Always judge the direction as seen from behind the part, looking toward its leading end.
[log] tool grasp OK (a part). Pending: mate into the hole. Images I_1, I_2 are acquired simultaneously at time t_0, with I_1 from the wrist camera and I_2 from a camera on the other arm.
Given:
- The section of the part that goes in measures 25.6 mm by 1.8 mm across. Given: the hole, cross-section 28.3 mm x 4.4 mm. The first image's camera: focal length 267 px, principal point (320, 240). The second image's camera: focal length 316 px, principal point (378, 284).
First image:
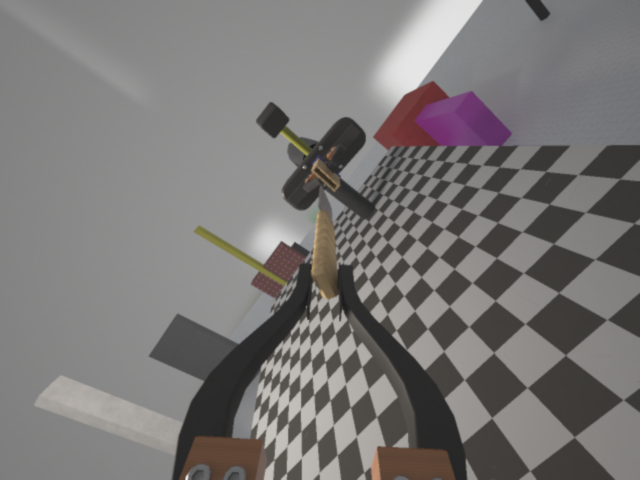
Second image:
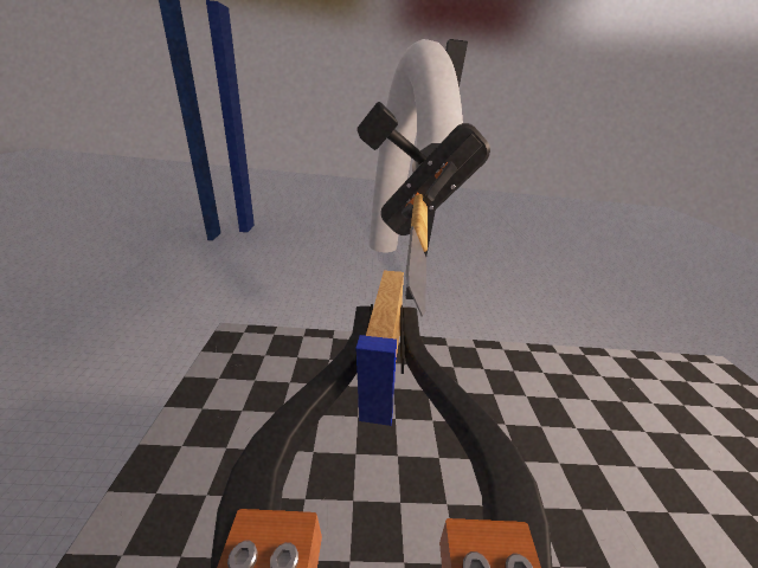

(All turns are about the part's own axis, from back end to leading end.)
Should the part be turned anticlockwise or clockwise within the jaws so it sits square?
Clockwise
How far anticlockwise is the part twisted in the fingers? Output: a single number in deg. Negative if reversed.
25
